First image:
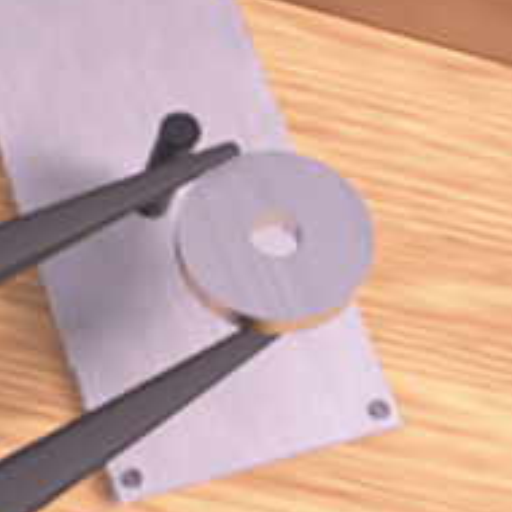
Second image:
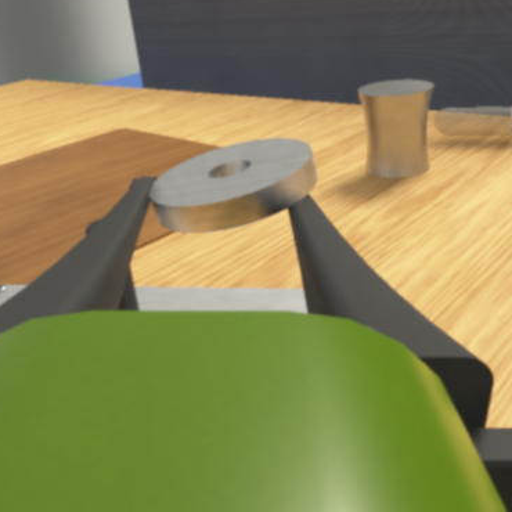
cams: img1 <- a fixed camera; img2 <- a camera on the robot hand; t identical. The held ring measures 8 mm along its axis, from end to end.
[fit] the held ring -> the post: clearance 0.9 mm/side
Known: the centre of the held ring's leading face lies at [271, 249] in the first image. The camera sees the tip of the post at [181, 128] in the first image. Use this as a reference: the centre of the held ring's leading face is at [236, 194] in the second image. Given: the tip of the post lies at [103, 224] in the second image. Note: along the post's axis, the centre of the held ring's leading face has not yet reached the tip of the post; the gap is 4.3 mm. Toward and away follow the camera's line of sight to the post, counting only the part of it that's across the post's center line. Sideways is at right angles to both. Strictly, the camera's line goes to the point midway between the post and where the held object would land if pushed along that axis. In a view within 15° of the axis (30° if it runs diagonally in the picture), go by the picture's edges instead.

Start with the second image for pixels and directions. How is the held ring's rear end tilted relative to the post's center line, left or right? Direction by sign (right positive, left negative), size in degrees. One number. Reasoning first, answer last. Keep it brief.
Bottom at [236, 194]
10 mm back along its center line: [227, 160]
If it were straight, that would be at [232, 159]
The difference has a component of 5.2 px left
At about 3.72 px/mm, that's 5.2 / 3.72 = 1.4 mm
Its rear end leans asin(1.4 / 10) = 8° that way, so its bottom points right
Final answer: -8
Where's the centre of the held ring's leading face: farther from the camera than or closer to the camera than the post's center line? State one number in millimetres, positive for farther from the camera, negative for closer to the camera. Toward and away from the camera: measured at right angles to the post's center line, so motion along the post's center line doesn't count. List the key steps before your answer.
The second image: bottom at [236, 194], post at [103, 224]
The first image: bottom at [271, 249], post at [181, 128]
Let g be the gap along the axis, d the offset away from the second image's camera, and s the offset to the right in the second image
s ≈ 37.4 mm
In the second image it looks 0.2 mm out along the axis: 0.93 g + 0.36 d - 0.04 s = 0.2
In the first image it looks -18.6 mm out along the axis: 0.47 g + 0.78 d - 0.42 s = -18.6
Solving: g = 4.3 mm, d = -6.3 mm
Final answer: -6.3
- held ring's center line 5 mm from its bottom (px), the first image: [274, 238]
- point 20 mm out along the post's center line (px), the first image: [196, 90]
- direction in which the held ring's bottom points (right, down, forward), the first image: [0.07, 0.43, 0.90]
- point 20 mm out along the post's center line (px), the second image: [88, 155]
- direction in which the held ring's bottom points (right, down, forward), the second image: [0.26, 0.90, 0.35]
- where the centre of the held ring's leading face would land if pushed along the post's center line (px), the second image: [238, 208]
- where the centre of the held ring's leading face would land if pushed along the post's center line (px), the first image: [267, 255]
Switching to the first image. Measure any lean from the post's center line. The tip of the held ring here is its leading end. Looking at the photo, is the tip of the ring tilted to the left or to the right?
To the right.
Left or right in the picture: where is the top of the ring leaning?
Left
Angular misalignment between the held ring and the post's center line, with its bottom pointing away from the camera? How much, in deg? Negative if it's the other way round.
-4
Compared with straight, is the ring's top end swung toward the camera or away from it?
The top end is swung away from the camera.
